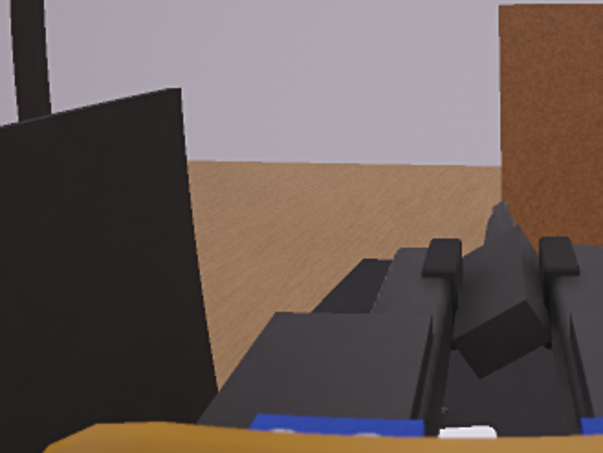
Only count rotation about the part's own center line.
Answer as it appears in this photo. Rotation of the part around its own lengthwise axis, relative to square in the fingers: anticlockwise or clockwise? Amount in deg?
30.8 deg anticlockwise
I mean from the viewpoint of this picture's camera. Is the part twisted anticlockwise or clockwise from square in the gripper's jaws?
Anticlockwise
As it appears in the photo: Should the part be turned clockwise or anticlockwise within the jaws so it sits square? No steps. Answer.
Clockwise
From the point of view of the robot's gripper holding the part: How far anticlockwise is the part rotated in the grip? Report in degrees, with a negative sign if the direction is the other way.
+30.8
